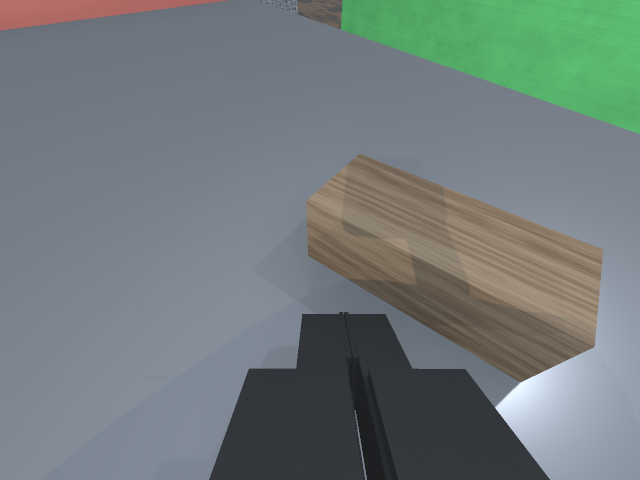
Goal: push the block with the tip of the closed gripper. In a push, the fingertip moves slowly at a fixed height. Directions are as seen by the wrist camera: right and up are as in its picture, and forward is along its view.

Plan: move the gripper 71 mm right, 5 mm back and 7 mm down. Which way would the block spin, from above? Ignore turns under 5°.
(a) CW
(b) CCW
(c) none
b
